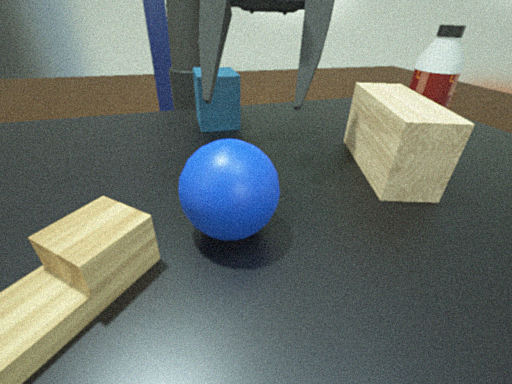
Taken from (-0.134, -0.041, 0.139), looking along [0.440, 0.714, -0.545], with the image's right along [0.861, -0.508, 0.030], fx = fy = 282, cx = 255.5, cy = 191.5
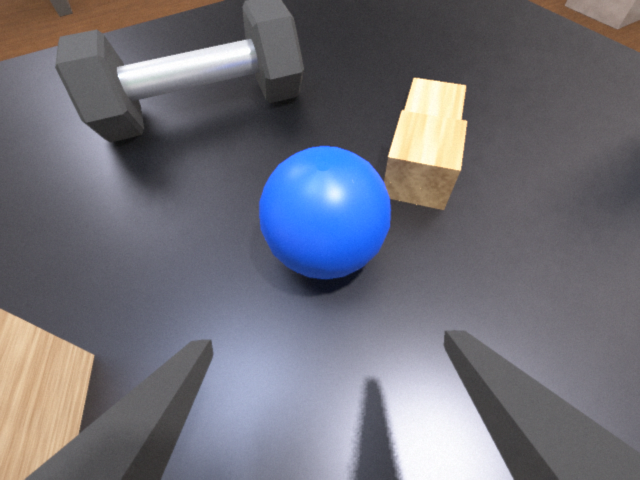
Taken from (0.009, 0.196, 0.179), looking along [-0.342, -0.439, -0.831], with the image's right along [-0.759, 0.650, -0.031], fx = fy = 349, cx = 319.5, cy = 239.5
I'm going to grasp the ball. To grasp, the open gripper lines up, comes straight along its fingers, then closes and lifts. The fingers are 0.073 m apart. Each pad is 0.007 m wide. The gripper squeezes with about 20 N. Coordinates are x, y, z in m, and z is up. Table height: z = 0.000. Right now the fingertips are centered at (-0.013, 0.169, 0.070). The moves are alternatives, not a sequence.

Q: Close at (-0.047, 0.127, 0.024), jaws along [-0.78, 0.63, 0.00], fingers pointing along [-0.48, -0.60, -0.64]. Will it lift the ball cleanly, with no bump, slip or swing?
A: No.

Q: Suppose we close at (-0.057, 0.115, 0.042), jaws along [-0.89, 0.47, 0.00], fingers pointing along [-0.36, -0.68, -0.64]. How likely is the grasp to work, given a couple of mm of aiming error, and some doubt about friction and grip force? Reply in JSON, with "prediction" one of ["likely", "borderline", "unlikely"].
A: {"prediction": "likely"}

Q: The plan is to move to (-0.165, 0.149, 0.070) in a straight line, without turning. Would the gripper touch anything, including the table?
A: No.

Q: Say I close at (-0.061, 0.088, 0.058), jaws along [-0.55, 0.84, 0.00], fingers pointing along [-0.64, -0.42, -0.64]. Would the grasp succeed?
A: No.

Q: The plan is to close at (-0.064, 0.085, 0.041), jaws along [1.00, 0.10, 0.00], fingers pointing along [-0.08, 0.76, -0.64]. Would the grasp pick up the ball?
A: No

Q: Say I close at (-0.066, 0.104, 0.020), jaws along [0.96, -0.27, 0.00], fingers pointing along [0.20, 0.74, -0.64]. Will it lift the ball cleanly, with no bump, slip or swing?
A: Yes.
